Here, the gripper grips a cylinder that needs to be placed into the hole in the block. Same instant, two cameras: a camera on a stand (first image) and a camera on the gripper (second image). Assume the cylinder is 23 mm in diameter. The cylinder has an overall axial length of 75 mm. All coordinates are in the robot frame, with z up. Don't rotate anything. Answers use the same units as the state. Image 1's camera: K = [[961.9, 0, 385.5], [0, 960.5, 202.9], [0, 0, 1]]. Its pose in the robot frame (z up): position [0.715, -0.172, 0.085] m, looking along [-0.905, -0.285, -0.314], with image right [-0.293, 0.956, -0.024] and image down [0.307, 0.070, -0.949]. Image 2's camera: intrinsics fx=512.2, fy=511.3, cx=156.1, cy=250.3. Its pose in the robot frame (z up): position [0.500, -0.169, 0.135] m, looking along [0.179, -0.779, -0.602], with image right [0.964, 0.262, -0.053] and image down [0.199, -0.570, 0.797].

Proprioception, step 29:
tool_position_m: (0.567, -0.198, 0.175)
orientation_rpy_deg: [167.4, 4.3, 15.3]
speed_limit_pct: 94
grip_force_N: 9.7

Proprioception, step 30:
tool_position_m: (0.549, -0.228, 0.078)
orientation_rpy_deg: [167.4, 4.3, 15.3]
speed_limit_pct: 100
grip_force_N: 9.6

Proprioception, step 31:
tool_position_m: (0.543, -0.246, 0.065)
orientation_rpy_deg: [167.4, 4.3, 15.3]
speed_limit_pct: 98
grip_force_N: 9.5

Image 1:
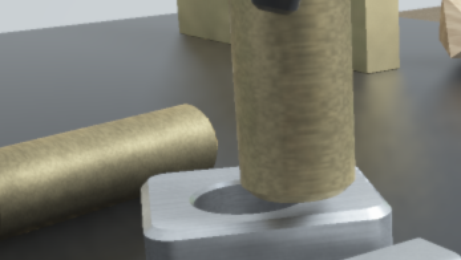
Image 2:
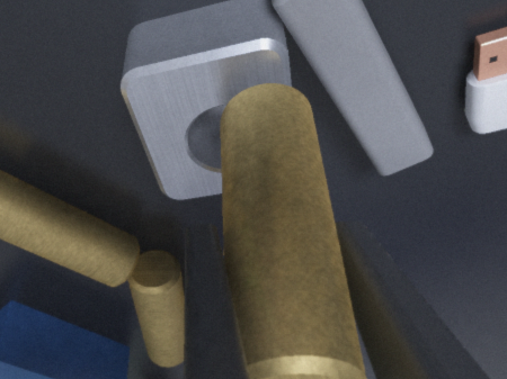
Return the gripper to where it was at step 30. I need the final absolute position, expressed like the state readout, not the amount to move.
(0.549, -0.228, 0.078)

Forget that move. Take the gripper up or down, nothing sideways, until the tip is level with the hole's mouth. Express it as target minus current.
(0.000, 0.000, -0.004)
